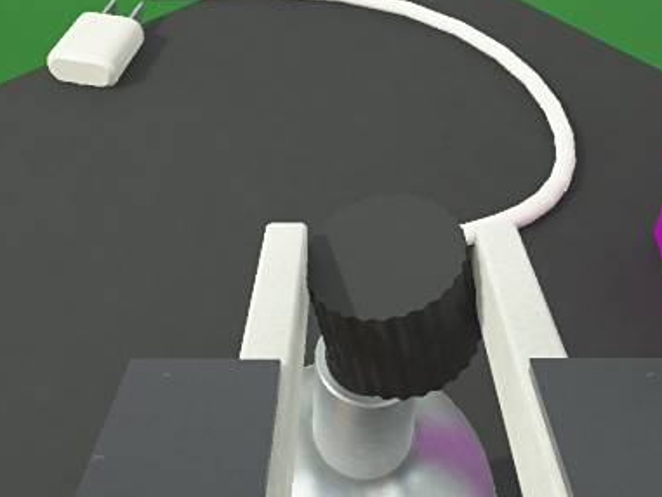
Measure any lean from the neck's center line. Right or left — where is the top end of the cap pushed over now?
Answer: It is pushed over to the left.
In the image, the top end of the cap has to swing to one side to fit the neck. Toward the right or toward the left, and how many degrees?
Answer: Toward the right, 14°
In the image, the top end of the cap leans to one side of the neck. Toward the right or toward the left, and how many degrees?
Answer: Toward the left, 14°
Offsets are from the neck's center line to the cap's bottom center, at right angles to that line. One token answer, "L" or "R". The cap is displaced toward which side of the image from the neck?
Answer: R
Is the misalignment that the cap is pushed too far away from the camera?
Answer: No
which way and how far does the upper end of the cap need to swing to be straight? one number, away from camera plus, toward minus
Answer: -2°
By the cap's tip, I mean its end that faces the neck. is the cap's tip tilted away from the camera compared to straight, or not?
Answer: no
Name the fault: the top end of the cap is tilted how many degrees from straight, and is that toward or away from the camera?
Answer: 2 degrees away from the camera
